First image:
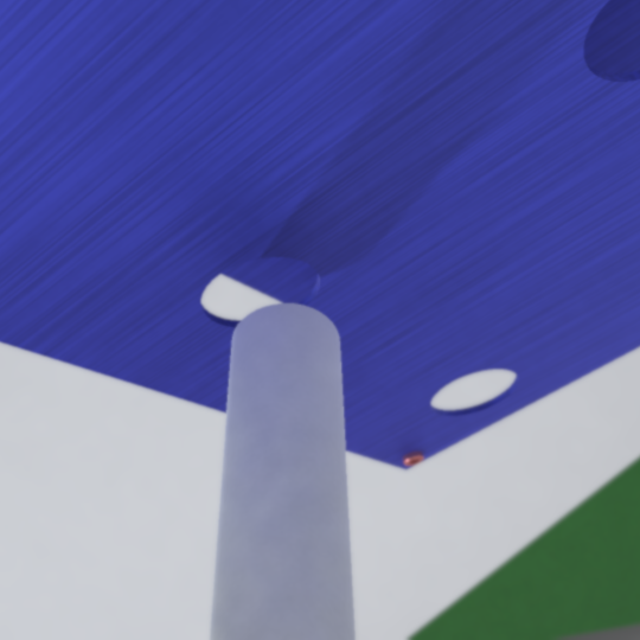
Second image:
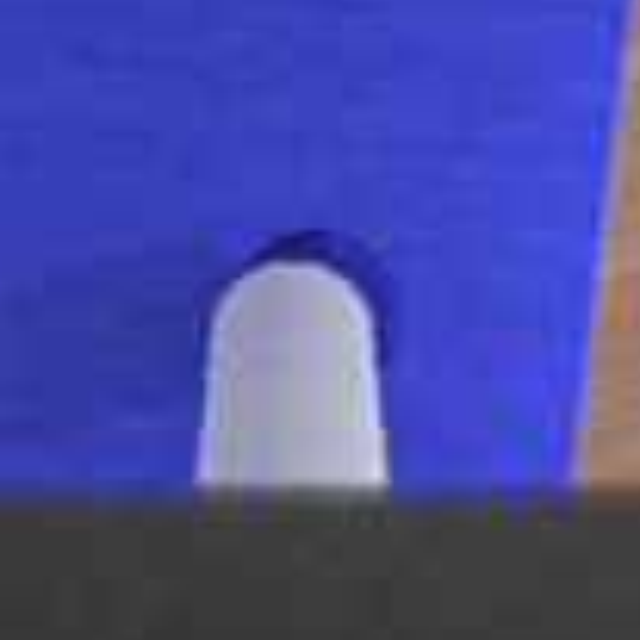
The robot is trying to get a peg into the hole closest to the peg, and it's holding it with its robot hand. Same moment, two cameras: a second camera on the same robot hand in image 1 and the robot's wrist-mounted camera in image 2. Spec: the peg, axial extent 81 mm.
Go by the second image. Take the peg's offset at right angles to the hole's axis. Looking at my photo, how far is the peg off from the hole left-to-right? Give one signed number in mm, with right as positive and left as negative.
-3.0 mm
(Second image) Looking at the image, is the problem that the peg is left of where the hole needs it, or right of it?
It's left of it.
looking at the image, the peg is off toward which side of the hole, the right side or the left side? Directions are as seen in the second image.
the left side
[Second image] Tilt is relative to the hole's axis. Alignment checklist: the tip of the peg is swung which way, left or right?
right
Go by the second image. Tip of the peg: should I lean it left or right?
Left.
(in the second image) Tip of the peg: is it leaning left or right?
Right.
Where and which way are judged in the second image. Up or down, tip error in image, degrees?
Up 20°
